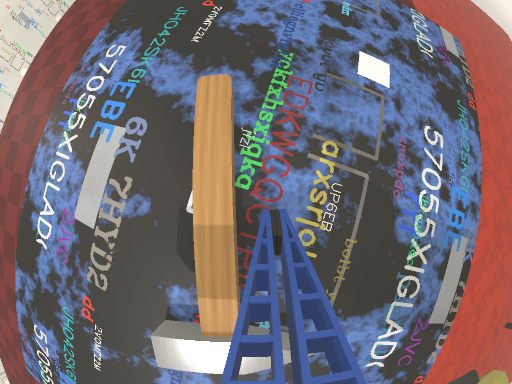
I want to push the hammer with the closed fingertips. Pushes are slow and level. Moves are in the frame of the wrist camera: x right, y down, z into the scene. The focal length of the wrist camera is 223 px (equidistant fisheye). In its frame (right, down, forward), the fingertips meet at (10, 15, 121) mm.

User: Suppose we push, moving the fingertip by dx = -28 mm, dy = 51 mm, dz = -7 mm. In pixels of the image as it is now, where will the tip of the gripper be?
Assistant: (224, 307)

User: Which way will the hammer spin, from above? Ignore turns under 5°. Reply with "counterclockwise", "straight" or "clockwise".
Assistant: counterclockwise

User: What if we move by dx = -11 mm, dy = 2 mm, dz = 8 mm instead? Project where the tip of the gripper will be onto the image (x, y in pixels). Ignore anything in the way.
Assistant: (254, 221)

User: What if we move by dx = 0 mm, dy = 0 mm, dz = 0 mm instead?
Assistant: (273, 220)
